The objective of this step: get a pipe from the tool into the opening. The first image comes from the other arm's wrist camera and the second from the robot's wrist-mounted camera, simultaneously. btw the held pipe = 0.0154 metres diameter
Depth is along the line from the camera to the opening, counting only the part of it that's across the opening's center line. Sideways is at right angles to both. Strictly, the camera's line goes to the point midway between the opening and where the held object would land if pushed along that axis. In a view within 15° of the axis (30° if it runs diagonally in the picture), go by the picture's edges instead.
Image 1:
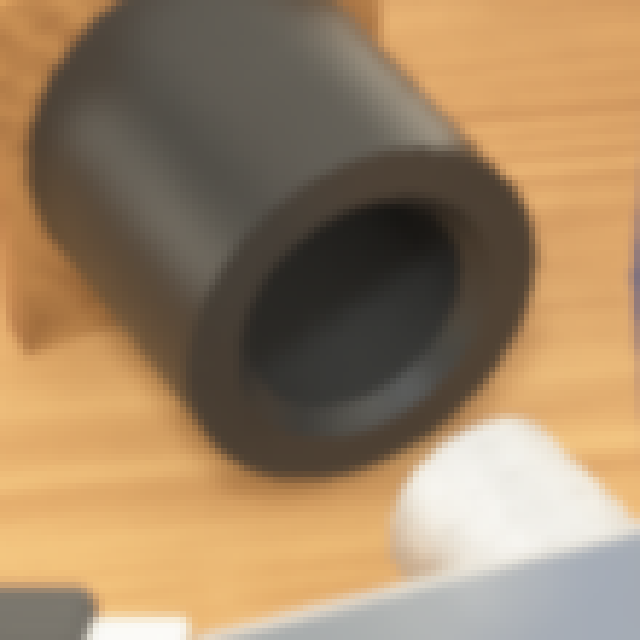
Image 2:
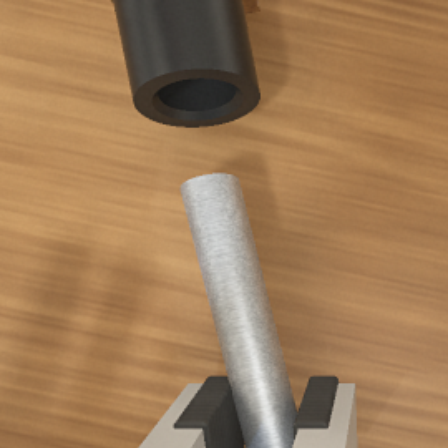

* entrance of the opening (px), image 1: (366, 319)
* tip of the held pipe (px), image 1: (474, 504)
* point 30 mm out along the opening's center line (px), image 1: (561, 544)
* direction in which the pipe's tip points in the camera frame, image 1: [-0.56, -0.60, 0.57]
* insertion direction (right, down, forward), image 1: [-0.52, -0.62, 0.59]
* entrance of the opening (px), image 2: (198, 100)
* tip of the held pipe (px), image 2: (209, 185)
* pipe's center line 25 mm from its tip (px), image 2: (233, 278)
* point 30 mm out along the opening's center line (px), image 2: (221, 217)
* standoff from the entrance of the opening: 21 mm
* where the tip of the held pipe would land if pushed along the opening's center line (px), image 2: (194, 106)
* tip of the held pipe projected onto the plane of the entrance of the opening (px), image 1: (345, 352)
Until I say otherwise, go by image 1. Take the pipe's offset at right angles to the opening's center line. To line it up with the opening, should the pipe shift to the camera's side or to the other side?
the camera's side
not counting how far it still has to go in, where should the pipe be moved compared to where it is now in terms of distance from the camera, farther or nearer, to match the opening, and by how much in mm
nearer, 1 mm
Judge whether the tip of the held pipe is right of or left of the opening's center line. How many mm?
3 mm left
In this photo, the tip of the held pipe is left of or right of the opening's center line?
left
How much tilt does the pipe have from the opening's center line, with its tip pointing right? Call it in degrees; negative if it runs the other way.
-3
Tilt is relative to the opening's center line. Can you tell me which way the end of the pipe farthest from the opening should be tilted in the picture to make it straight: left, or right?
Left
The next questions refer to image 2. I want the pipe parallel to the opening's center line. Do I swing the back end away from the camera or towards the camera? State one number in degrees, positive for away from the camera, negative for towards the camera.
1
